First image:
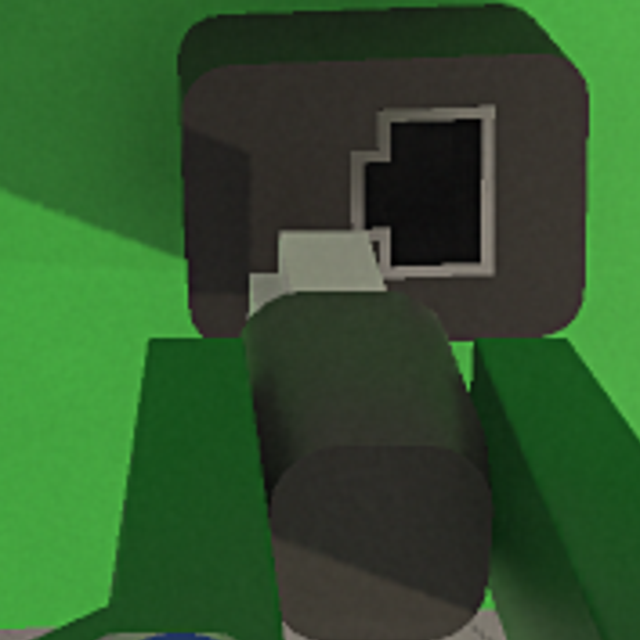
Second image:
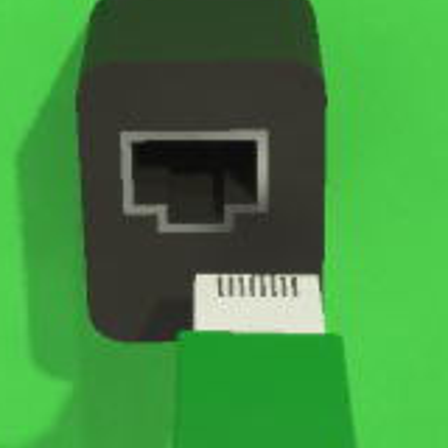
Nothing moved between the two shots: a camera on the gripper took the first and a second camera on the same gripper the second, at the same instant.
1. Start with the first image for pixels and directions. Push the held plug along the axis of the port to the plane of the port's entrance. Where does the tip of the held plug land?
(311, 265)
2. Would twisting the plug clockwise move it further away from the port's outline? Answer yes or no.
Yes
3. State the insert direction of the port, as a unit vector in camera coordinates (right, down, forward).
[-0.02, -0.27, 0.96]
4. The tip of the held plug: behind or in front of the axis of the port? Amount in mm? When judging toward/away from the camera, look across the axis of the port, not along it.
2.4 mm behind
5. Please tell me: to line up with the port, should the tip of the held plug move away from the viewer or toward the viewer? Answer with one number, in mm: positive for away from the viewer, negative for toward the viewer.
-2.4
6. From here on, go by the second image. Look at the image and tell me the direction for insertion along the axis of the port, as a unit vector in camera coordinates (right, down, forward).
[-0.01, -0.43, 0.90]
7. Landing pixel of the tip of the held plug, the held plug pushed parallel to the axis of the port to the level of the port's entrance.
(253, 258)
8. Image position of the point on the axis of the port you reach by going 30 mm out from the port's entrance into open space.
(189, 354)
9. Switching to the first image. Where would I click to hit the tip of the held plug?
(320, 301)
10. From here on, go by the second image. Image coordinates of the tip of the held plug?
(255, 302)
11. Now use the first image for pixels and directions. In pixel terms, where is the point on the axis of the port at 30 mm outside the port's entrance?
(505, 339)
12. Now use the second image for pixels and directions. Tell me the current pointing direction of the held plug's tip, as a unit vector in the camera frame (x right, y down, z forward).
[-0.02, -0.43, 0.90]
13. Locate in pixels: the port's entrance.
(194, 172)
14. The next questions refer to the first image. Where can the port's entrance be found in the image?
(436, 193)
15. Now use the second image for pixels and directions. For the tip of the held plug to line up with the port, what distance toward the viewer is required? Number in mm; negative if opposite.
10.0
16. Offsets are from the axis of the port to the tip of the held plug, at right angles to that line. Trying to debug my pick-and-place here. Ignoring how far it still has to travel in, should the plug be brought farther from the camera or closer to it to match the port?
Closer
